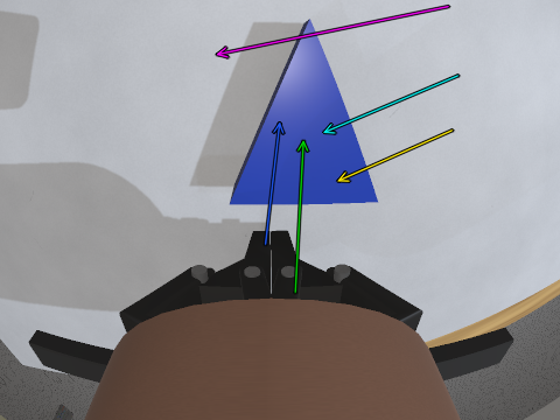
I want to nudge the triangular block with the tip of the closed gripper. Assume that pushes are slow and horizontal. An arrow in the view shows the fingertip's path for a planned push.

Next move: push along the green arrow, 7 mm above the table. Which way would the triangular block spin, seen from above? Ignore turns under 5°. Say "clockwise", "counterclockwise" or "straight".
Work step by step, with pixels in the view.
The push goes from [295, 292] to [303, 141].
In the view, it goes mostly up.
The center of mass is at [304, 140].
The push's line passes through the center of mass.
Pushing up, through the center of mass, slides it with almost no turn.
Answer: straight
